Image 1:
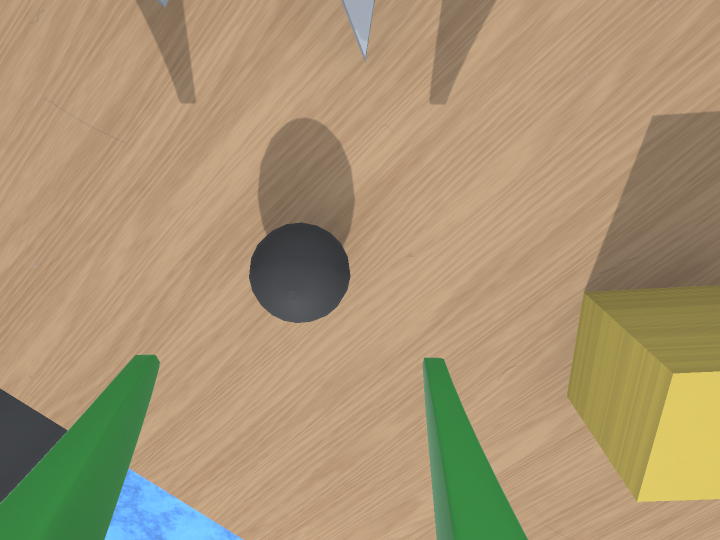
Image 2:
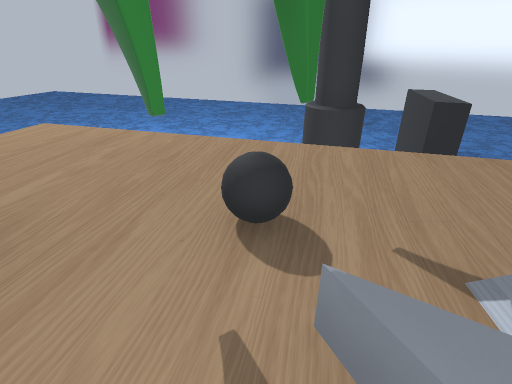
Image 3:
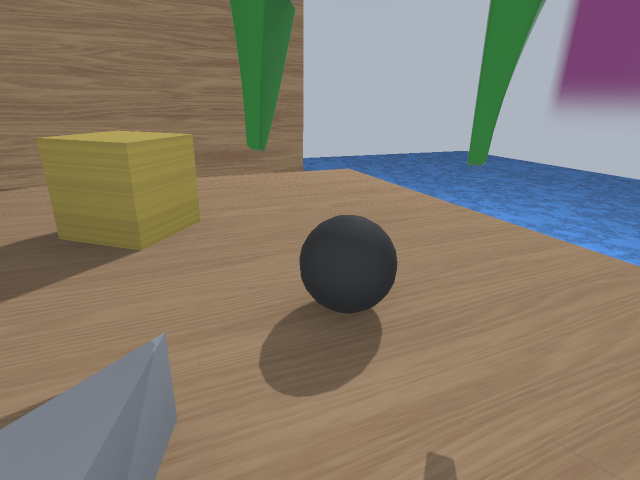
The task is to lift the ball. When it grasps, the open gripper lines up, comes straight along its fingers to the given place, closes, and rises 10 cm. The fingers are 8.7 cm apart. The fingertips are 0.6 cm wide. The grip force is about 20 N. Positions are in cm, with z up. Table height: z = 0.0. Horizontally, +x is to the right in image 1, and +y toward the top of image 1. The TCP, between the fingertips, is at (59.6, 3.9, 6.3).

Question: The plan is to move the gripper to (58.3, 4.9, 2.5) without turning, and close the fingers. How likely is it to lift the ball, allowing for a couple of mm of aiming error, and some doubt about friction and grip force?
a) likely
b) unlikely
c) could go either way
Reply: c
